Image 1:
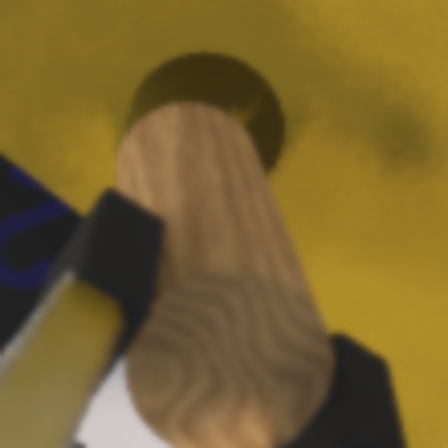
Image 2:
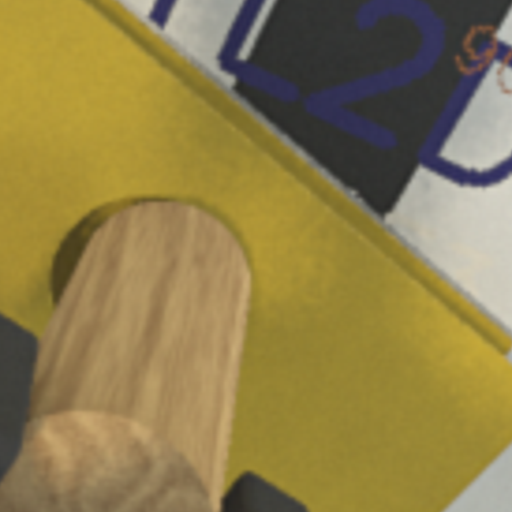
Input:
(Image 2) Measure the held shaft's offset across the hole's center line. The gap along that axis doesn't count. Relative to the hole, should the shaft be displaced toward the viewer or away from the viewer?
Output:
Away from the viewer
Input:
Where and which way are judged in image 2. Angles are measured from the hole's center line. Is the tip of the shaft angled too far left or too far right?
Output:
Too far right
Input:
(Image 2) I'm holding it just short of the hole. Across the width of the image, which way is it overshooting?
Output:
To the right.
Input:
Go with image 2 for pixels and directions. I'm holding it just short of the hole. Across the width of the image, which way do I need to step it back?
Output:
To the left.
